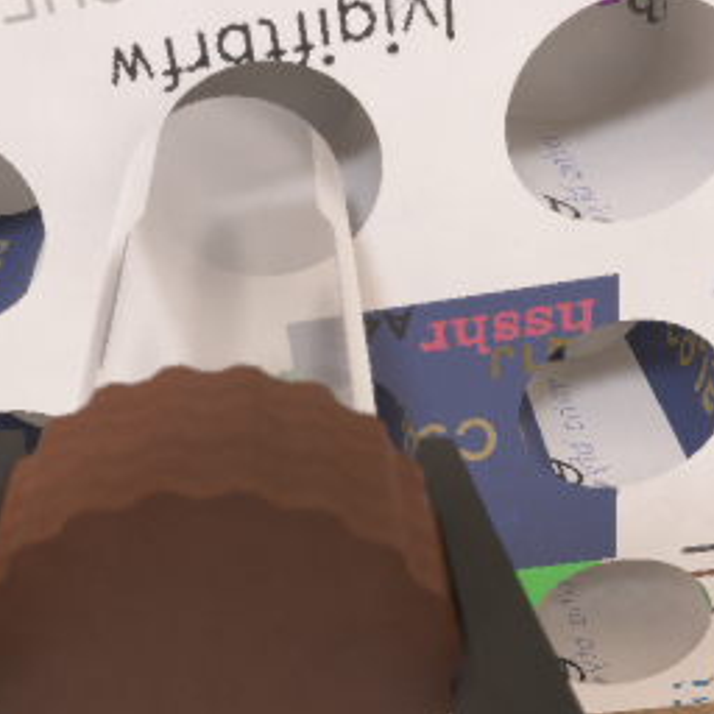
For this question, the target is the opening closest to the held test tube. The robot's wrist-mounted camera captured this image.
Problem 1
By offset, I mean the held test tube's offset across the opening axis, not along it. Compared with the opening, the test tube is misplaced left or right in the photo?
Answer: Left

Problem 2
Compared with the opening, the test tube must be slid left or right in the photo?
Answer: Right

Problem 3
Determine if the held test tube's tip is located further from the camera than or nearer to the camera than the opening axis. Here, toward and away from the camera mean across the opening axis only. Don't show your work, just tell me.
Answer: Further

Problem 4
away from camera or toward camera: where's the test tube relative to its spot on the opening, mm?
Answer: away from camera, 2.4 mm

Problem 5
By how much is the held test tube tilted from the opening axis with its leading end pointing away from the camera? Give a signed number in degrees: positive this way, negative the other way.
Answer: 0
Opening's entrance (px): (266, 174)
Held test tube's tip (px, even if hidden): (233, 200)
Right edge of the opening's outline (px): (382, 172)
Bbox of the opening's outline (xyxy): [152, 60, 382, 276]
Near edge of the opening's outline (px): (267, 60)
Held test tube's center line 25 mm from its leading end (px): (228, 297)
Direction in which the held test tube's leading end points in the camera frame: [0.04, -0.58, 0.82]
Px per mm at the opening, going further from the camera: 7.3
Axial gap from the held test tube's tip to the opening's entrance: 2.5 mm
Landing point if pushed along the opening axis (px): (233, 192)
